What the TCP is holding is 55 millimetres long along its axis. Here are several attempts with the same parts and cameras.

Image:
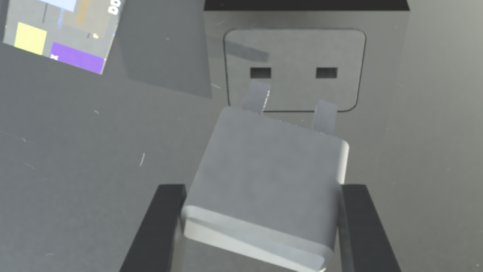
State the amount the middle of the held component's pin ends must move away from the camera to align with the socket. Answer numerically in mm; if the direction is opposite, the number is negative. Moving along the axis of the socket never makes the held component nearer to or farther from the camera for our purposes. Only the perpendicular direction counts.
0.1
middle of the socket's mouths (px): [293, 73]

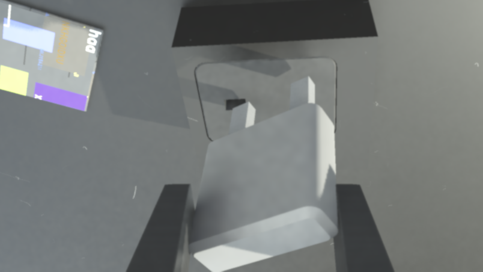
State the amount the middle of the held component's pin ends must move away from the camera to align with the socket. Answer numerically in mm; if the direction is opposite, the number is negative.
6.2
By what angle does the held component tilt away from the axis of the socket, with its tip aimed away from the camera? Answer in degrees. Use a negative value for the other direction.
-1
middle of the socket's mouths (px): [268, 103]

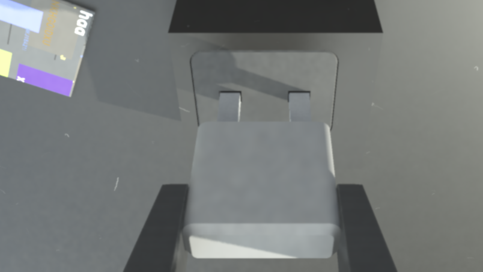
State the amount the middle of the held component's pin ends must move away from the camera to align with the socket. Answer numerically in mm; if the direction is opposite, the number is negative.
0.0
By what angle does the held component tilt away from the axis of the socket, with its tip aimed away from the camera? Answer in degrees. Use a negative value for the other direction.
0
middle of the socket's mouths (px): [264, 96]
